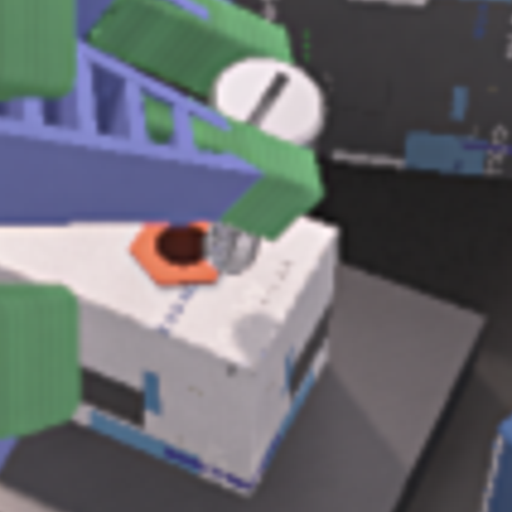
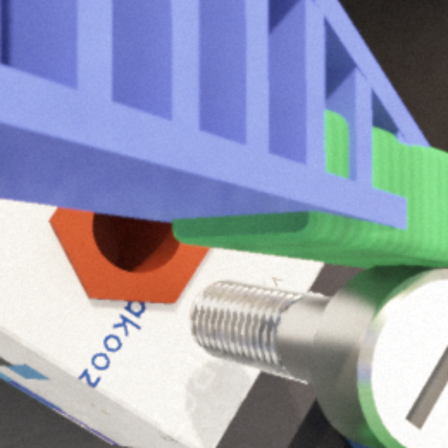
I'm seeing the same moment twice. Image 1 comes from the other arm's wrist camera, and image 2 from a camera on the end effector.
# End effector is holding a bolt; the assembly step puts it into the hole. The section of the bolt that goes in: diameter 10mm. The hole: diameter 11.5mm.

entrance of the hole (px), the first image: (183, 244)
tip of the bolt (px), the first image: (230, 254)
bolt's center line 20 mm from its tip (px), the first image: (245, 189)
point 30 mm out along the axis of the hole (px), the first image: (182, 133)
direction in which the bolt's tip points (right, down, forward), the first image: [-0.09, 0.62, 0.78]
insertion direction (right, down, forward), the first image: [0.03, 0.71, 0.70]
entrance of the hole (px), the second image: (137, 228)
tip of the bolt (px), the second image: (223, 318)
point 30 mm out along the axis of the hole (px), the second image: (230, 202)
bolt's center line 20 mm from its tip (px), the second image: (309, 337)
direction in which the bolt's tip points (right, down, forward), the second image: [-0.65, -0.10, 0.75]
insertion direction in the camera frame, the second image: [-0.57, 0.04, 0.82]
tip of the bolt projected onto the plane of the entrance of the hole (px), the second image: (195, 321)
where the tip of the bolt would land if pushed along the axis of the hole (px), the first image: (229, 288)
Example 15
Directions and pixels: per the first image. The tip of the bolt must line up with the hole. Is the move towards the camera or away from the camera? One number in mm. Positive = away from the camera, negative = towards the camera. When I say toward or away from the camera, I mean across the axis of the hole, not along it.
11
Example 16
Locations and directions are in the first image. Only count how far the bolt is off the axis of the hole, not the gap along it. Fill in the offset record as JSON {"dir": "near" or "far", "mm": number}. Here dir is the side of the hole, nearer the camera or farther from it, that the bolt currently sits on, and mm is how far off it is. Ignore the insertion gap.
{"dir": "near", "mm": 11}
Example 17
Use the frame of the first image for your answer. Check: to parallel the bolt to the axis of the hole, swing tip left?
no
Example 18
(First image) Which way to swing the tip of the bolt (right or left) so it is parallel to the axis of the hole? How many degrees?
7° right
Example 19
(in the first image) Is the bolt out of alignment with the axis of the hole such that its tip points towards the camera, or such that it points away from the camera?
away
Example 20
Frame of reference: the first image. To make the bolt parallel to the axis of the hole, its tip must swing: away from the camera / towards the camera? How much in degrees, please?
7° towards
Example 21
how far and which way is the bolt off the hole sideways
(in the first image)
9 mm right
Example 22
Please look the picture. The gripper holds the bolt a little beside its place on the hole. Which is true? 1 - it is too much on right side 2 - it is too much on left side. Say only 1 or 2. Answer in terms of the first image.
1
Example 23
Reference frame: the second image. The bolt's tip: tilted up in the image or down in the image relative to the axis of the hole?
up
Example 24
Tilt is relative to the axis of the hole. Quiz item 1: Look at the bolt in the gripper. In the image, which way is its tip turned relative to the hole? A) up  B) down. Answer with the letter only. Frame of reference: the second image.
A
